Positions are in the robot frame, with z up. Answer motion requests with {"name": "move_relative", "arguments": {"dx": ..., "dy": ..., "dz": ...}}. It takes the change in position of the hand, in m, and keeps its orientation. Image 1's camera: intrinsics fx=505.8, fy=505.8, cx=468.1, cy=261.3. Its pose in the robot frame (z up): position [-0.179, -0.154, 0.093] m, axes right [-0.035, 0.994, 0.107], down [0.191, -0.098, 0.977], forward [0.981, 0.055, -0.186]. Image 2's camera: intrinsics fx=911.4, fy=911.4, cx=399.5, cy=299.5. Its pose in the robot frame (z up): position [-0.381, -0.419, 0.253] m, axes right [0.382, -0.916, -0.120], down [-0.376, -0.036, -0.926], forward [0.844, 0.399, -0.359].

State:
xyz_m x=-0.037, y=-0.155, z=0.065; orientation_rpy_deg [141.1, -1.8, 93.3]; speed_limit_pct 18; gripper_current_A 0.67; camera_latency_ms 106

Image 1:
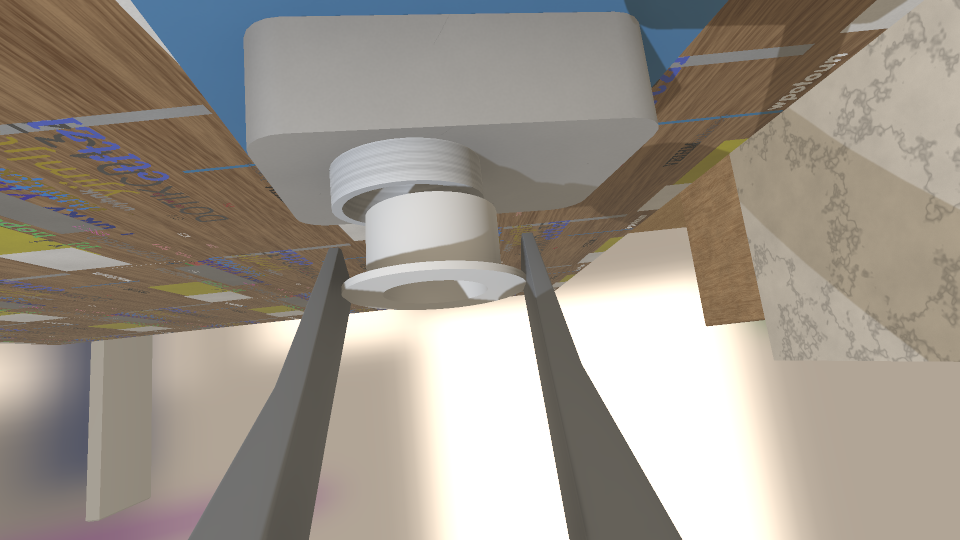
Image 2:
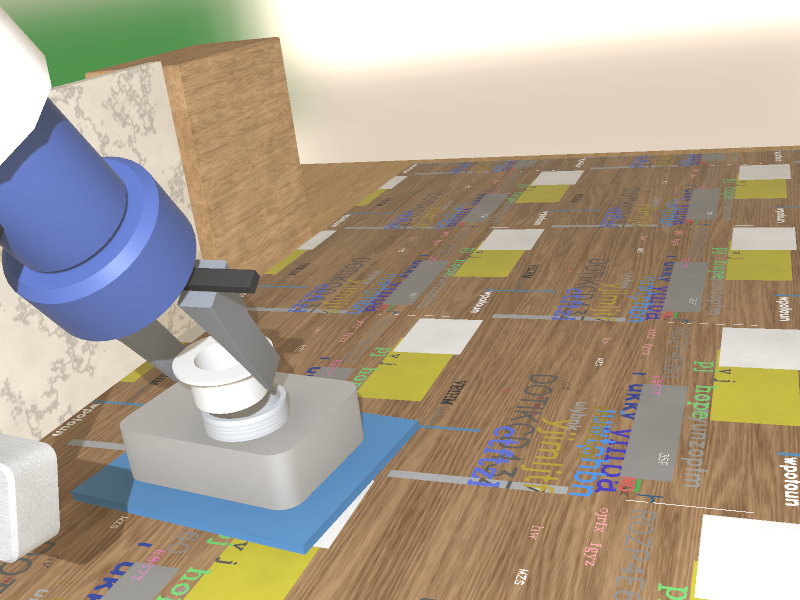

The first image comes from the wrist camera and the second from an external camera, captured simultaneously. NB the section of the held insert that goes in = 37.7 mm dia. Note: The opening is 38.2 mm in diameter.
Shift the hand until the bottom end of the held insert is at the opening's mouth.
{"name": "move_relative", "arguments": {"dx": 0.000, "dy": -0.006, "dz": -0.004}}
